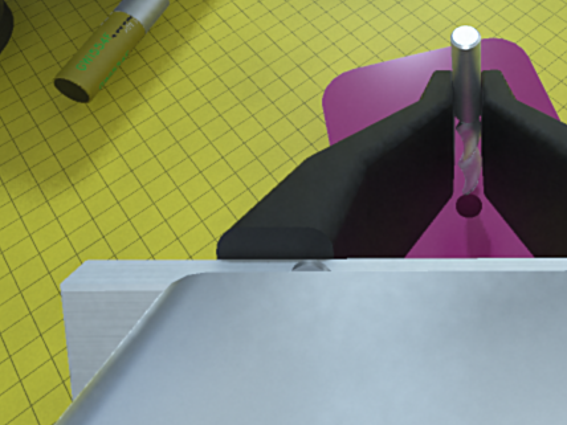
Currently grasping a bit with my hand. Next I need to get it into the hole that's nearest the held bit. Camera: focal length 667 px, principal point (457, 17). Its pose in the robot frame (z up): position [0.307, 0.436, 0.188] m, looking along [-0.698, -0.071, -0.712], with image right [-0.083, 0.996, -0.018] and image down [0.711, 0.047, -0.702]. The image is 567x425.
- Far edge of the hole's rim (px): (468, 193)
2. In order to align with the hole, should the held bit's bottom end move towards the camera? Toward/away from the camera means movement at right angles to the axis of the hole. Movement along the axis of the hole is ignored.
Yes
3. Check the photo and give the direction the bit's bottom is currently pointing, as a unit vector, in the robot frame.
[0.00, 0.01, -1.00]
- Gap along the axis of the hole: 1.6 mm
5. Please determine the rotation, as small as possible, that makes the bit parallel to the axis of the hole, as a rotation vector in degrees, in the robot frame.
[-1, 0, 0]
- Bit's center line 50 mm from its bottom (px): (466, 73)
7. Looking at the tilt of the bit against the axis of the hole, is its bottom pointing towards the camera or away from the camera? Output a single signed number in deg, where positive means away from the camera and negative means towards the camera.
0
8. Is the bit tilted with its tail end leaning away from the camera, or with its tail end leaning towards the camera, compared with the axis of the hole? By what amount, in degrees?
0°
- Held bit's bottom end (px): (470, 186)
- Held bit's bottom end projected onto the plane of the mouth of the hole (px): (470, 189)
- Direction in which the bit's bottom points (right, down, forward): [0.03, 0.70, 0.71]
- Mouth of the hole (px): (468, 205)
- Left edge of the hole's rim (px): (455, 205)
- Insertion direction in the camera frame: [0.02, 0.70, 0.71]
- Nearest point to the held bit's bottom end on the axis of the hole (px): (468, 202)
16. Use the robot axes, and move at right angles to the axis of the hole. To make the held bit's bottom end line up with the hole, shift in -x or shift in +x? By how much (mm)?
+x, 5.2 mm
